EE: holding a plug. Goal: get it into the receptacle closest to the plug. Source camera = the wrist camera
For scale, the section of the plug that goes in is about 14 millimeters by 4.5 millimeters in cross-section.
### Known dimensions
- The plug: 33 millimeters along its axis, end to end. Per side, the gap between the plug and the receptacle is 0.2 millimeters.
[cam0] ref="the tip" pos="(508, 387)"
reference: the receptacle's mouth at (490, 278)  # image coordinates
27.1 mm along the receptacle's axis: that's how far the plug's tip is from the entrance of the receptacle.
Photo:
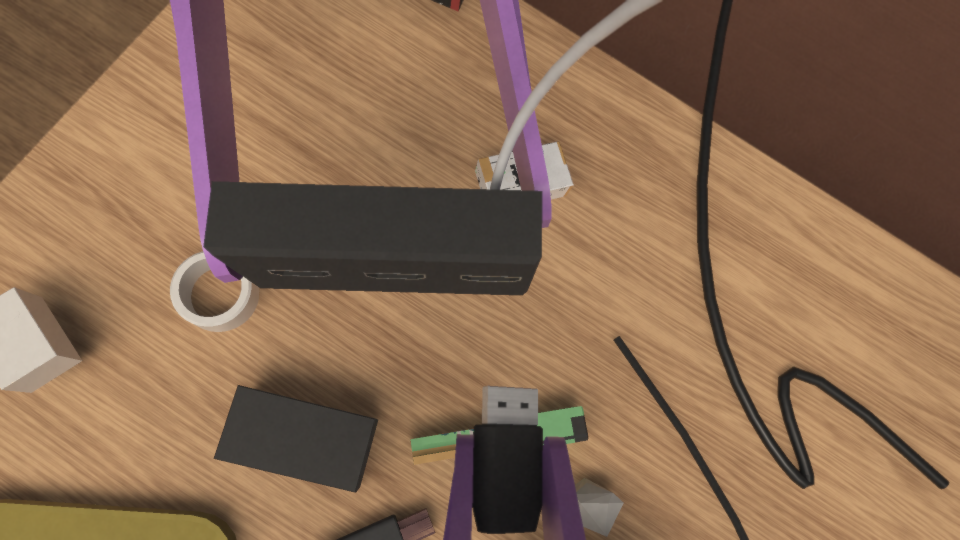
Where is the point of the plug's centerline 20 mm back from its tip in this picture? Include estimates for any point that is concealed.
(507, 472)

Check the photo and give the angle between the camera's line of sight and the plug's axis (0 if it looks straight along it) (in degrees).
86

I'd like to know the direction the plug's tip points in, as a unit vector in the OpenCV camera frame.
[0.02, -0.97, 0.24]

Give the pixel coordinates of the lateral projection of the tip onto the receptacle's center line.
(488, 386)

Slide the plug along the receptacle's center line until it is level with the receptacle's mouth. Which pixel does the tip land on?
(510, 279)

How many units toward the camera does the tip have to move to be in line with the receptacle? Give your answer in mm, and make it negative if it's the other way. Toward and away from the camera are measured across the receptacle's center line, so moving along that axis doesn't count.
0

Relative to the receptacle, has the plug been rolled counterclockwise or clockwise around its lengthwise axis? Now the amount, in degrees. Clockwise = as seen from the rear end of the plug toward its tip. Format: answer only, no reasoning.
27 degrees clockwise

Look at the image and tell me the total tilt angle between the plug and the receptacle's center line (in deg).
0
